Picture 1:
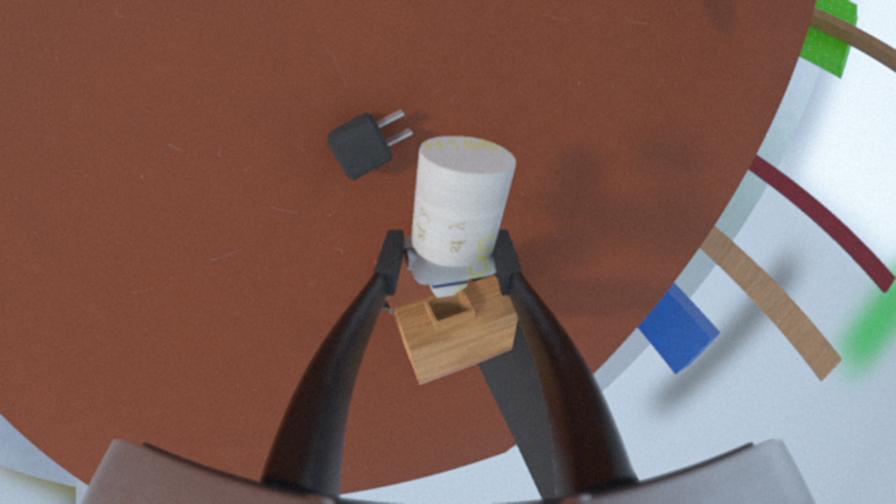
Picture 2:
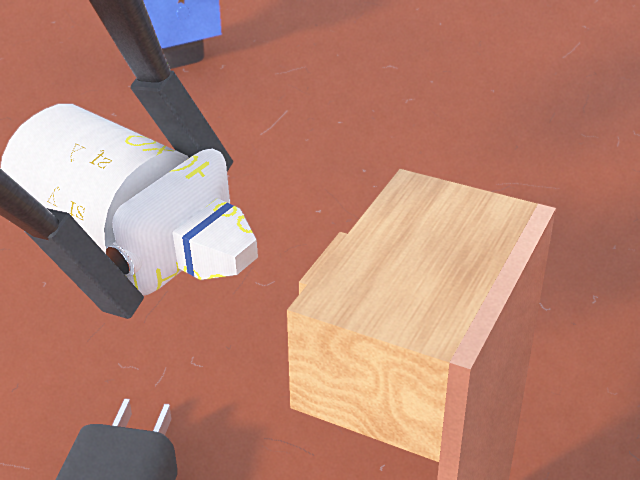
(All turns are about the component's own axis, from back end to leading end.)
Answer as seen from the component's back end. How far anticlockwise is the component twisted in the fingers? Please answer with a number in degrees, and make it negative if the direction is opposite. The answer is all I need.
19

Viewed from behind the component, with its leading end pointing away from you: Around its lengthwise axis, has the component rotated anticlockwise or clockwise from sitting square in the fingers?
Anticlockwise

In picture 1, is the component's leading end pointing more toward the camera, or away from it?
Away

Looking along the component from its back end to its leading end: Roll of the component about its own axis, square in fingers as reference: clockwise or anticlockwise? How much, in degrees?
19 degrees anticlockwise
